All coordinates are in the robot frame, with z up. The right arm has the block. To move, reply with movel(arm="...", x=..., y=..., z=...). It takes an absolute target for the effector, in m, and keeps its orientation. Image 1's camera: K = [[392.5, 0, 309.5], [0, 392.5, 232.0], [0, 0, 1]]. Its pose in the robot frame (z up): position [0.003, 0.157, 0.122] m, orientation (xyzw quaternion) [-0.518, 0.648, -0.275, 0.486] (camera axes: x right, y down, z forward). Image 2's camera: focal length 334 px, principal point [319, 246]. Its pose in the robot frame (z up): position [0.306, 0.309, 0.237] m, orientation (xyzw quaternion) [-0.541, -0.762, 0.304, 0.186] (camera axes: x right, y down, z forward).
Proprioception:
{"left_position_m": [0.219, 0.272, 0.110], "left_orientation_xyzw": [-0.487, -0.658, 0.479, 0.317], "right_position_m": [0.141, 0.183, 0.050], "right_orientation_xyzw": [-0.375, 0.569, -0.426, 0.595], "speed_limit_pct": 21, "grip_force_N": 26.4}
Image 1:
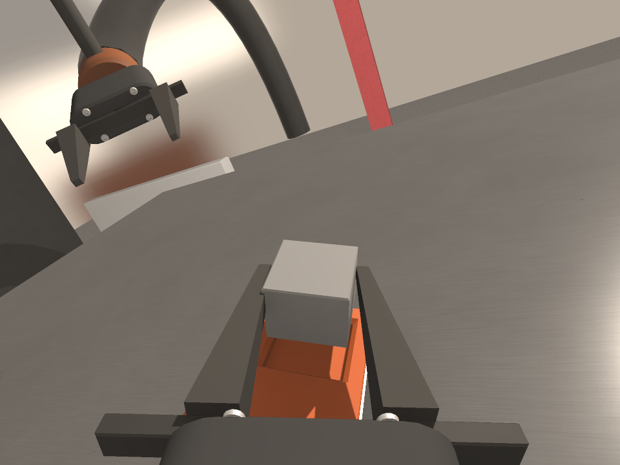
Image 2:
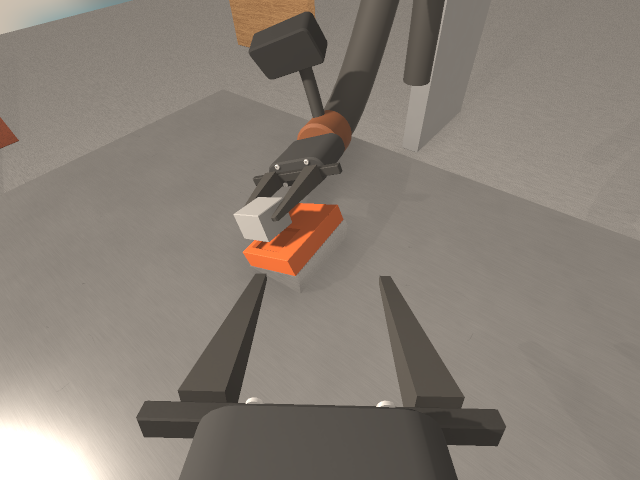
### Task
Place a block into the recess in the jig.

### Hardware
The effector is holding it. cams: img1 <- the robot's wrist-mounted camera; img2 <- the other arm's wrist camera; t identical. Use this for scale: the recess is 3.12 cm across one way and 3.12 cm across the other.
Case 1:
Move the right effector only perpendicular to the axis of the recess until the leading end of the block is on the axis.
movel(arm="right", x=0.136, y=0.184, z=0.050)

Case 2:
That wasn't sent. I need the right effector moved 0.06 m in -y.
movel(arm="right", x=0.141, y=0.123, z=0.050)
